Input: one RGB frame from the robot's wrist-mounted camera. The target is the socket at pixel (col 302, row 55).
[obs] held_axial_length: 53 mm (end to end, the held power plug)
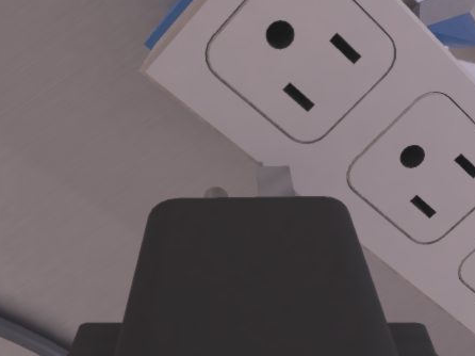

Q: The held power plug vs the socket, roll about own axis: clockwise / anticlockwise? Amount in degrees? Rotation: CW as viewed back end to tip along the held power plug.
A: 41° anticlockwise

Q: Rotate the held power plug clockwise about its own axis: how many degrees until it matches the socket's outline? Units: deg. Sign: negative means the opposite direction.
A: 41

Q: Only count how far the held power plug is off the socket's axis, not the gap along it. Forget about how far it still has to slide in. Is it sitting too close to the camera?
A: No

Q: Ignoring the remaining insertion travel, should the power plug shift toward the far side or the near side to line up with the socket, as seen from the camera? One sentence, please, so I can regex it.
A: It should shift toward the near side.

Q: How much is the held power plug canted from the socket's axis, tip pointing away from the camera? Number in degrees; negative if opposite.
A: -7

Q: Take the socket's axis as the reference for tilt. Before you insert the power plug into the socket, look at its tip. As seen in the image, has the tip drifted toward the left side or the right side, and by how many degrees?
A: The right side, 4 degrees
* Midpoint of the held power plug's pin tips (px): [245, 194]
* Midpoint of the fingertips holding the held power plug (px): [254, 348]
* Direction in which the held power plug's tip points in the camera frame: [-0.07, -0.45, 0.89]
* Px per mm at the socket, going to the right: 5.4
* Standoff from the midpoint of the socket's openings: 2.1 mm
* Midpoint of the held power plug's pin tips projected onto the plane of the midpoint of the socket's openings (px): [245, 189]
